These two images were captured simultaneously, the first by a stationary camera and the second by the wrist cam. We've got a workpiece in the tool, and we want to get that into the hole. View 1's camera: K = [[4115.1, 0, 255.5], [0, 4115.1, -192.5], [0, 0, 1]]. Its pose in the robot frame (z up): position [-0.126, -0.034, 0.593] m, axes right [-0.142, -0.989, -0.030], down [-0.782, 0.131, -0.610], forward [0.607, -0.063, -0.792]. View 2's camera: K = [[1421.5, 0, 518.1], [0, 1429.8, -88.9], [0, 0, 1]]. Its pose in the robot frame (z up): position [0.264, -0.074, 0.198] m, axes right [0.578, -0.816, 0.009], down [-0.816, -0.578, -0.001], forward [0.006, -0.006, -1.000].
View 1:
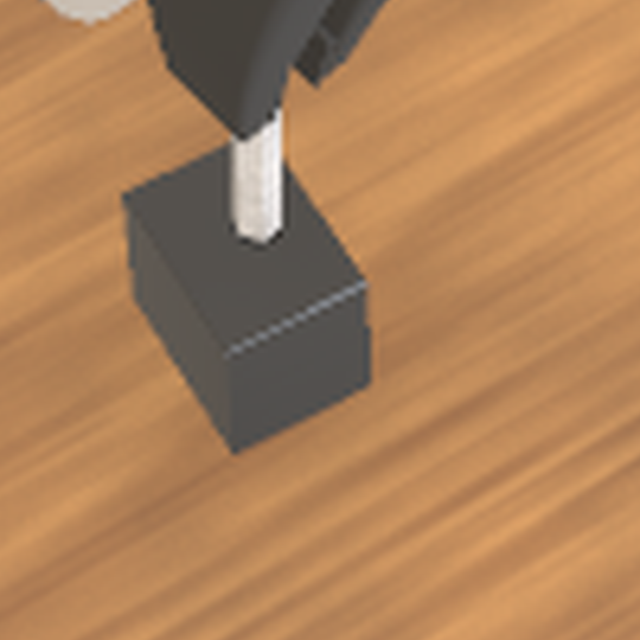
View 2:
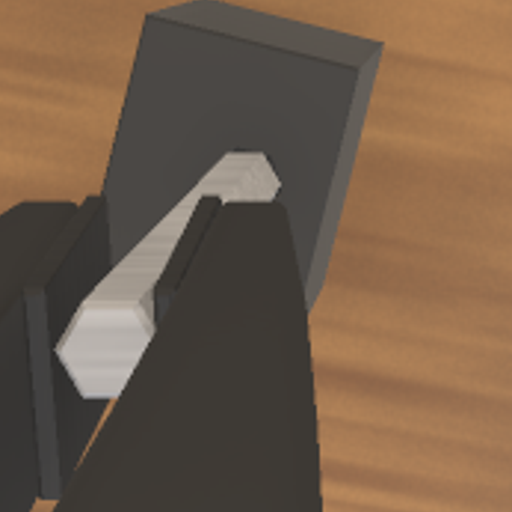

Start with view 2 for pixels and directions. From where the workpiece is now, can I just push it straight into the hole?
No. Roll the workpiece 14° clockwise, as seen from its rear end. Then push it straight in.
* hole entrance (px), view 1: (258, 223)
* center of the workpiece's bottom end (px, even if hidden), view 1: (258, 221)
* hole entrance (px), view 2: (244, 184)
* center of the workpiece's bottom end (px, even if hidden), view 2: (245, 183)
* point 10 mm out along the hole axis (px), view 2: (227, 201)
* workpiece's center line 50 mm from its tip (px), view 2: (142, 309)
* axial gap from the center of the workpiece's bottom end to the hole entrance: 0 mm
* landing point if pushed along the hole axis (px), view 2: (246, 182)
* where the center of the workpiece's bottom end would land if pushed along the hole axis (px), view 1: (258, 222)
